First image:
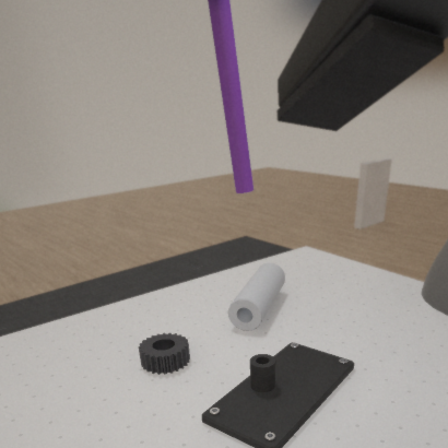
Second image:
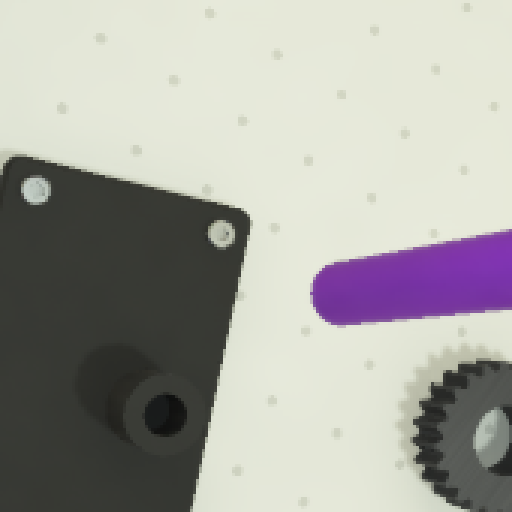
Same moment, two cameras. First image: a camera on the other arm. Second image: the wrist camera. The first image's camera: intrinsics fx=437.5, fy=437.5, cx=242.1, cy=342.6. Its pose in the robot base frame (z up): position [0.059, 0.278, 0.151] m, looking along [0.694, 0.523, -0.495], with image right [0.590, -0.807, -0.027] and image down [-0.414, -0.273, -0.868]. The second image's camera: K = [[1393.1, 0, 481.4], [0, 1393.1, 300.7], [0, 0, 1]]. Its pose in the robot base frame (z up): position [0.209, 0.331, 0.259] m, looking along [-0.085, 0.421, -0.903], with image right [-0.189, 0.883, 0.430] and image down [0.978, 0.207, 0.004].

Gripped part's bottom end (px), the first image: [244, 191]
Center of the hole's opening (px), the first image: [262, 360]
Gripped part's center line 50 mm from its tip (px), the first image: [223, 31]
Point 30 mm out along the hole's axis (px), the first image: [262, 307]
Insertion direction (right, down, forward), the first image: [0.03, 0.87, 0.50]
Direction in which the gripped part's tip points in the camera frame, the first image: [0.14, 0.85, 0.50]
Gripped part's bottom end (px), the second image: [340, 294]
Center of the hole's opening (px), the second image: [165, 415]
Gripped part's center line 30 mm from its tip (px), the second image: [487, 273]
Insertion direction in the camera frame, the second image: [-0.43, 0.00, 0.90]
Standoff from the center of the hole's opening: 87.3 mm
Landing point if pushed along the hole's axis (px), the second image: [159, 294]
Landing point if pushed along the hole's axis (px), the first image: [249, 381]

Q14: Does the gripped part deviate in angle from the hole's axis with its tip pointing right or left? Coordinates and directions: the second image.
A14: Left

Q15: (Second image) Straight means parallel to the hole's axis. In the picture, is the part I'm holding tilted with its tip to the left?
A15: Yes

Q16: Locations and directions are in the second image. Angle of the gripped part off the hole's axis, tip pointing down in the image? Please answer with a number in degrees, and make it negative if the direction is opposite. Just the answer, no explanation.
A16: 4

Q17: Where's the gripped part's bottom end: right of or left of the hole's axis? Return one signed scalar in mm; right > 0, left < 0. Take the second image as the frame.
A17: -1.0

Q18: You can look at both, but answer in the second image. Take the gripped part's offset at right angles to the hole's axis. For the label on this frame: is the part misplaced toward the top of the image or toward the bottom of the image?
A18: Top
